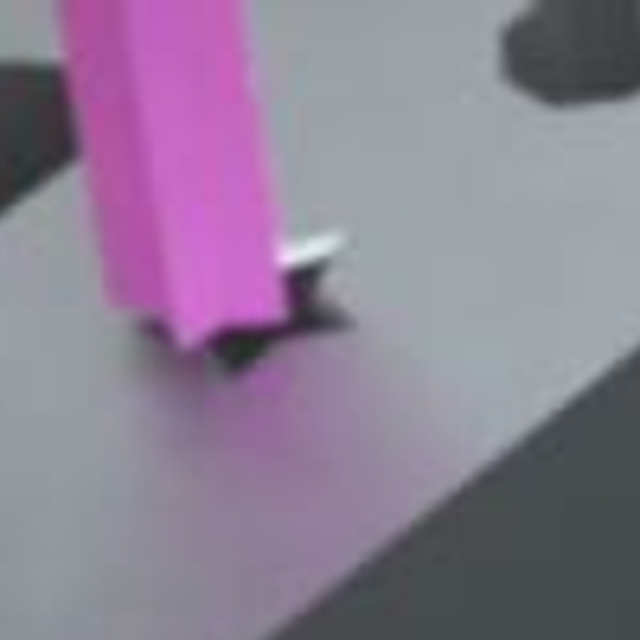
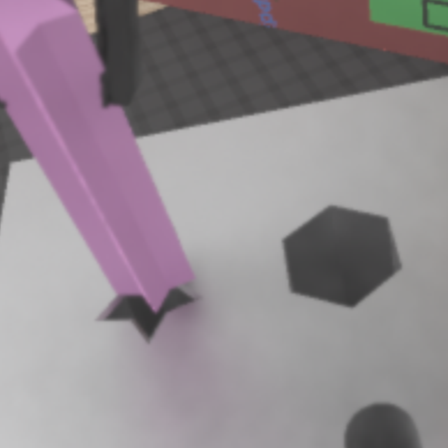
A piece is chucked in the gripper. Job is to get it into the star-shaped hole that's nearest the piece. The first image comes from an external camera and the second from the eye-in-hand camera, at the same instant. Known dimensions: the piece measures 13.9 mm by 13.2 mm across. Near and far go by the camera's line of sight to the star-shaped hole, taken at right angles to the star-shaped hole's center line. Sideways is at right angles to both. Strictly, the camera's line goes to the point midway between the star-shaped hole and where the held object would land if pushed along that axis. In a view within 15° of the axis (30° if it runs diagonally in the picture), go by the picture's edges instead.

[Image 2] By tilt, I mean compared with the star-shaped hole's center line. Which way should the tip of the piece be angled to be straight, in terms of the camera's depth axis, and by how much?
Toward the camera, 7°
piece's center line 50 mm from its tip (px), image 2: (63,90)
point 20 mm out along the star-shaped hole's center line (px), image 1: (185,93)
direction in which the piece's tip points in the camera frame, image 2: [0.08, 0.69, 0.72]
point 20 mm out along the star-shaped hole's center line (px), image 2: (118,220)

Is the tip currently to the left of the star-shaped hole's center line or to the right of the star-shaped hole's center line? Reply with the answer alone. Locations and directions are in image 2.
right

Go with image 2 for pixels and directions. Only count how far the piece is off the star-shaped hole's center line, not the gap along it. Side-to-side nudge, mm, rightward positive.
-2.3 mm
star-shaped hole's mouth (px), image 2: (148,294)
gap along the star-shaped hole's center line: 1.7 mm

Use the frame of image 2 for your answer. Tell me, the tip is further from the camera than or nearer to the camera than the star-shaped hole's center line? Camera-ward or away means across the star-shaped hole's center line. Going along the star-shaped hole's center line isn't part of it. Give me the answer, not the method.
further
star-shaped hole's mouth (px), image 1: (249,303)
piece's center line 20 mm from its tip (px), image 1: (168,70)

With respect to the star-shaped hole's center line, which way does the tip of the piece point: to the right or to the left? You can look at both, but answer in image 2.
right

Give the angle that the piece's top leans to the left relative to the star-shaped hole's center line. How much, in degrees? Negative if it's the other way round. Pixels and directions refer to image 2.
3
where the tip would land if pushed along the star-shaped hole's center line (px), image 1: (210,313)
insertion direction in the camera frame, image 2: [0.09, 0.78, 0.62]
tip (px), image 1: (205,296)
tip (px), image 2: (156,274)
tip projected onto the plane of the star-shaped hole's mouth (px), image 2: (158,280)
